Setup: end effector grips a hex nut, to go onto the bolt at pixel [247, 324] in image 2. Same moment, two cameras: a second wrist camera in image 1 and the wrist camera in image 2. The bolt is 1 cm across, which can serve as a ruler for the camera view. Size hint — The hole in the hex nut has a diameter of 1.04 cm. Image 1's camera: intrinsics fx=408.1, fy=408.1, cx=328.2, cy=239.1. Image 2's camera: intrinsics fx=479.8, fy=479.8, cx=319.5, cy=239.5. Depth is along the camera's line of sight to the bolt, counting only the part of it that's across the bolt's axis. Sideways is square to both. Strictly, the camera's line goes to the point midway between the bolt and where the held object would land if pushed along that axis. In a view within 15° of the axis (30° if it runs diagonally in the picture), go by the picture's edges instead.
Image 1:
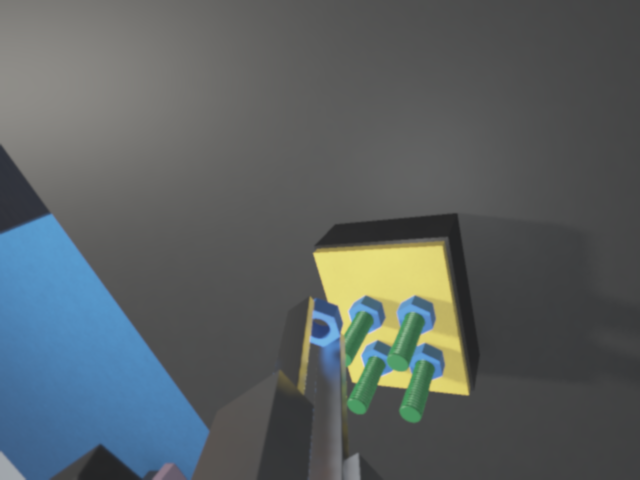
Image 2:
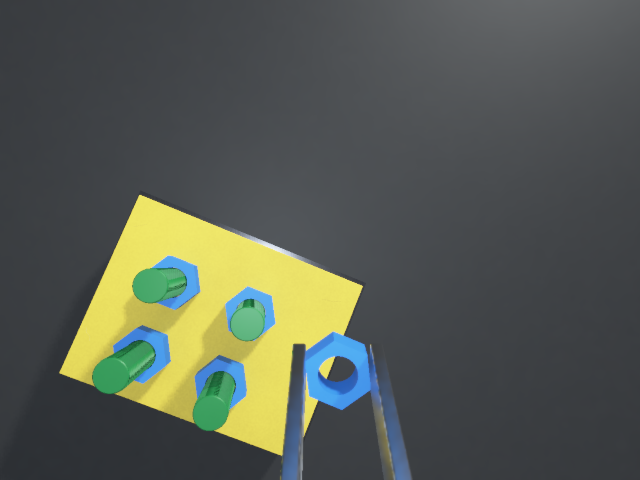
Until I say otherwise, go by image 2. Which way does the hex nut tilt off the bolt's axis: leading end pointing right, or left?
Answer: right
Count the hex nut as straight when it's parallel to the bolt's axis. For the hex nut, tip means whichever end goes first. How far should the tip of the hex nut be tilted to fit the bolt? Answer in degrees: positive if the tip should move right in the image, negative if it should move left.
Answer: -6°
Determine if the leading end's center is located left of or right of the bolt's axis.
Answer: right
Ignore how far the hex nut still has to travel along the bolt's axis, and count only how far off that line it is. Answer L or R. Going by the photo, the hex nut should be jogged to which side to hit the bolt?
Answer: L
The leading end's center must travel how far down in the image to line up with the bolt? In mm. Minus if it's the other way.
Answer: -10.5
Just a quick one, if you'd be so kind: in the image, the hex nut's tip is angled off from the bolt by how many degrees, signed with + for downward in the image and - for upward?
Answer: -10°
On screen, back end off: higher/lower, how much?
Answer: Lower, 10°
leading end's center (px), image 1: (322, 315)
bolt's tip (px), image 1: (341, 358)
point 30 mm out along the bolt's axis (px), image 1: (312, 410)
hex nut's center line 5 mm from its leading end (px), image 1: (319, 323)
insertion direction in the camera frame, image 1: [0.40, -0.43, 0.81]
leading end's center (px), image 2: (336, 363)
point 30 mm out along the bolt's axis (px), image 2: (242, 340)
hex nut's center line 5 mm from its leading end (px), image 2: (337, 370)
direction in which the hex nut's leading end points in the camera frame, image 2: [0.00, -0.11, 0.99]
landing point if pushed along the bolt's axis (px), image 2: (334, 360)
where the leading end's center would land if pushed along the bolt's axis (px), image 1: (327, 309)
